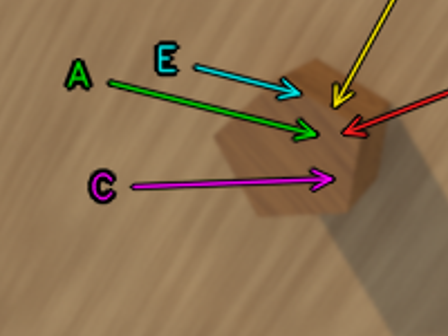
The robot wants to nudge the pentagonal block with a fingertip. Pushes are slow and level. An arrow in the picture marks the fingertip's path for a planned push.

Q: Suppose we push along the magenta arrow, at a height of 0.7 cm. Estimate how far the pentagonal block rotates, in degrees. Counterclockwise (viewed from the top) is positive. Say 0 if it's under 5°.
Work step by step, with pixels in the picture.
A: The push goes from (133, 186) to (330, 179).
In the picture, it goes mostly right.
The center of mass is at (310, 140). Projected to the push's height, it's at (321, 132).
The push's line passes below the center of mass.
Pushing right, below the center of mass, turns it counterclockwise.
Answer: 40
